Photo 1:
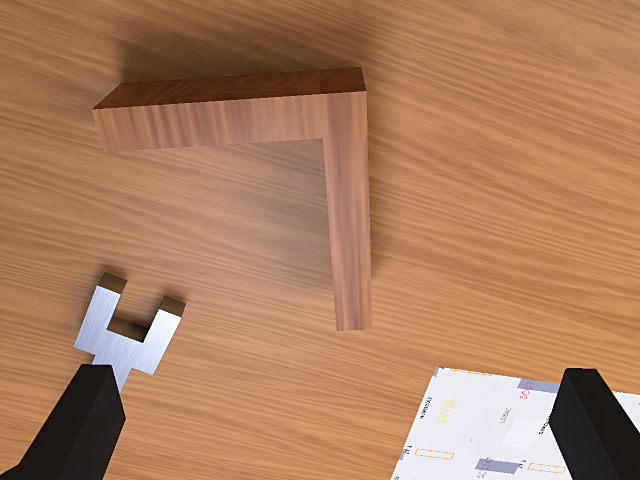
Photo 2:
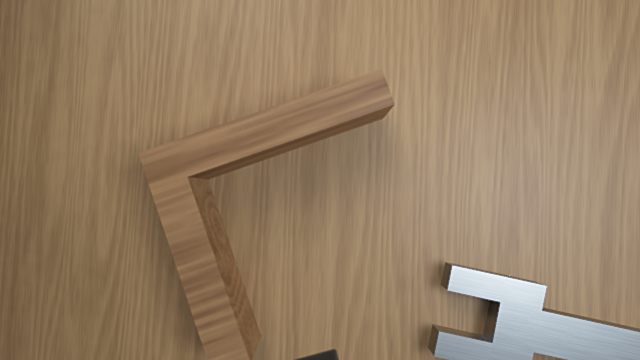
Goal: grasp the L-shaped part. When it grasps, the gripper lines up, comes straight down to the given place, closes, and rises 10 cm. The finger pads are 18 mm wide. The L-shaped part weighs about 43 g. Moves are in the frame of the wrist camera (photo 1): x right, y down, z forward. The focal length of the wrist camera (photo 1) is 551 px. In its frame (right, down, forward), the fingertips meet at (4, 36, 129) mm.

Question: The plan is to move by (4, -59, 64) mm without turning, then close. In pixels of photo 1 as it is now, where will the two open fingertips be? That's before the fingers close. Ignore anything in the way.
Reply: (195, 172) and (488, 174)

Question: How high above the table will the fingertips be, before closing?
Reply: 23 mm

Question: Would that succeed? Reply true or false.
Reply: true

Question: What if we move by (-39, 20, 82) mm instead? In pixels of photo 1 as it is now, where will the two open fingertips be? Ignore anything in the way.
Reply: (94, 384) and (360, 386)

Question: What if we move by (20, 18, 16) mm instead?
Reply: (216, 446) and (604, 449)

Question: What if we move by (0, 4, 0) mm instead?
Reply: (119, 411) and (556, 415)
